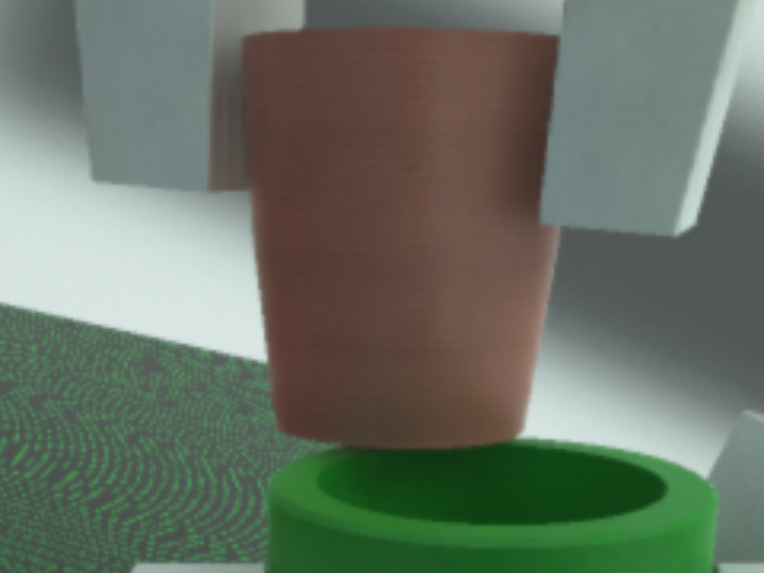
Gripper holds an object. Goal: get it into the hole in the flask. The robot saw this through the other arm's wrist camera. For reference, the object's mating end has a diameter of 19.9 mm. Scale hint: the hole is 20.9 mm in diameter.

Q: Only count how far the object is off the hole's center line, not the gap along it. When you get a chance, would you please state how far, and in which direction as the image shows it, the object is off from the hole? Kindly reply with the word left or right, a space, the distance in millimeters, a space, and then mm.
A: left 5.9 mm

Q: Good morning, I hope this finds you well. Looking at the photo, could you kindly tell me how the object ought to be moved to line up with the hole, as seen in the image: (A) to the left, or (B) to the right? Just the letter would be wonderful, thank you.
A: B

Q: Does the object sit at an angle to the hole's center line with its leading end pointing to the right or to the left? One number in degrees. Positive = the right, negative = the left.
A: -1

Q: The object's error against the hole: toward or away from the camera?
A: Away

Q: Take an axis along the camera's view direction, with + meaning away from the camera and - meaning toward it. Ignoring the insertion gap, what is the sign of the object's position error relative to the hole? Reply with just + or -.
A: +
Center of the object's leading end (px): x=399, y=424
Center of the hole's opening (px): x=490, y=479
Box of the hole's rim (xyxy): [317, 444, 667, 524]
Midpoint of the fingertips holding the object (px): x=402, y=203
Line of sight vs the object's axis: 80°
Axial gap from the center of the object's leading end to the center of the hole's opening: 0.0007 m
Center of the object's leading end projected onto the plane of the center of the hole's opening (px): x=399, y=434
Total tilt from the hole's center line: 1°
